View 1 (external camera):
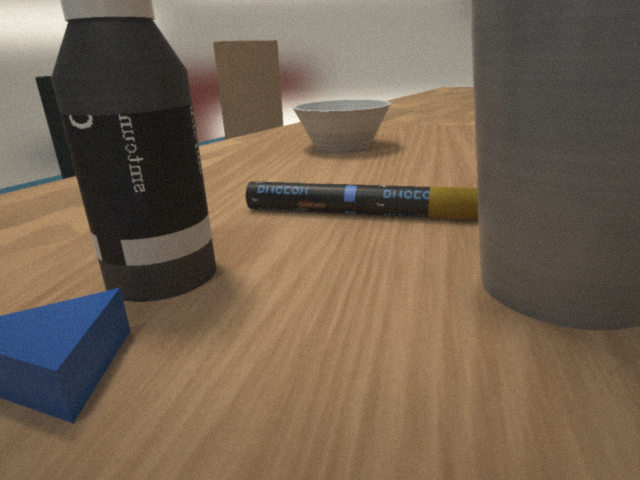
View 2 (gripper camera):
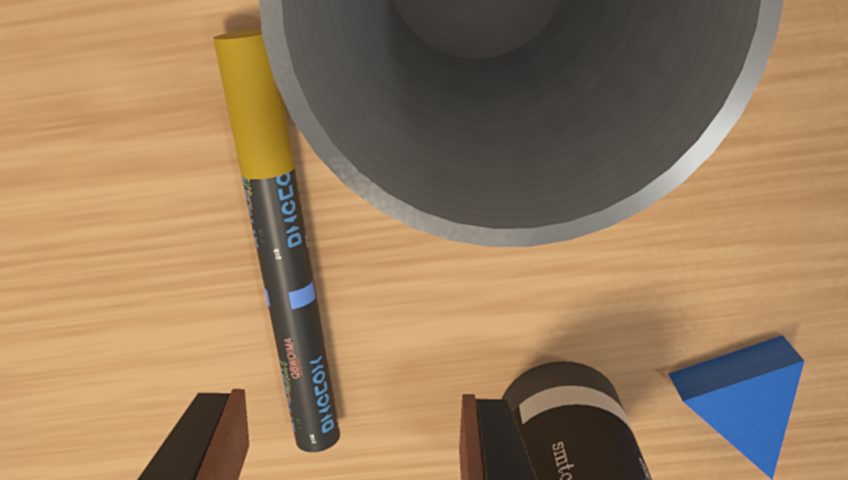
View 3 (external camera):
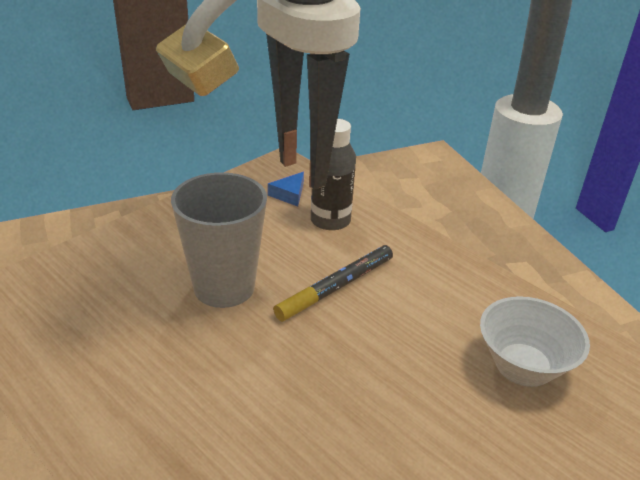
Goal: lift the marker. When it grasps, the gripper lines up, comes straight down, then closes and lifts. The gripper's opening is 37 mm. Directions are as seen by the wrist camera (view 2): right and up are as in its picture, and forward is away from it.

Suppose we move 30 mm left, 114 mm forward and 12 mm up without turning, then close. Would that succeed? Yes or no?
Yes
